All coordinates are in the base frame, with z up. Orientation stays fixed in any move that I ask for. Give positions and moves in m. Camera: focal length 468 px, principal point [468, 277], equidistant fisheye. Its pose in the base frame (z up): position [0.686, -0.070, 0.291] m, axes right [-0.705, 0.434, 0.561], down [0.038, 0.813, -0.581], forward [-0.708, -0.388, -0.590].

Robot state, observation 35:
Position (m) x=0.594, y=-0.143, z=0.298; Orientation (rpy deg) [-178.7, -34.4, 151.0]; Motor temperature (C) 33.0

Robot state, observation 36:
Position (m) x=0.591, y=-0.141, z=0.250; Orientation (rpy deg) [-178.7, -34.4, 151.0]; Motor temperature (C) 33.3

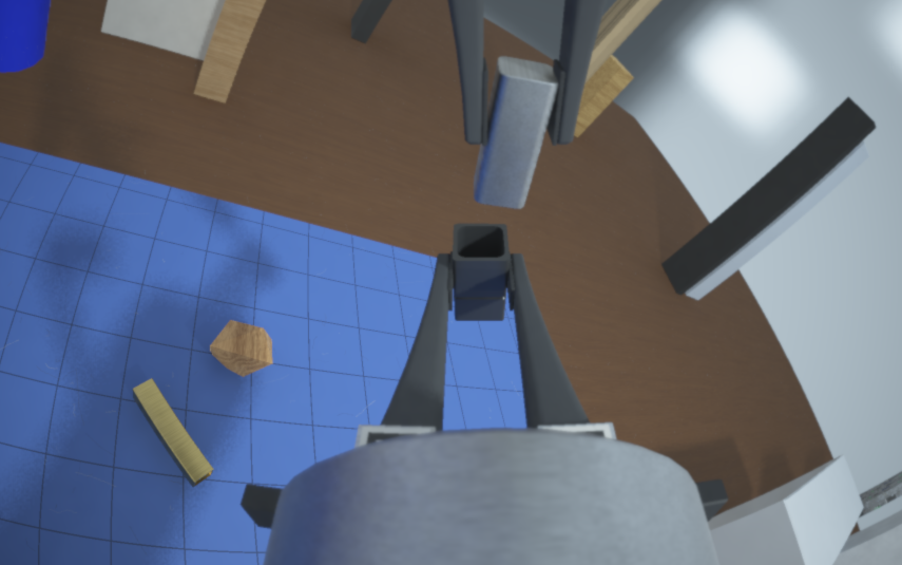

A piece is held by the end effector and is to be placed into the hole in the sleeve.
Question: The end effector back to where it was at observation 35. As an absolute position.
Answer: x=0.594, y=-0.143, z=0.298
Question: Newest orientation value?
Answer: [-178.7, -34.4, 151.0]
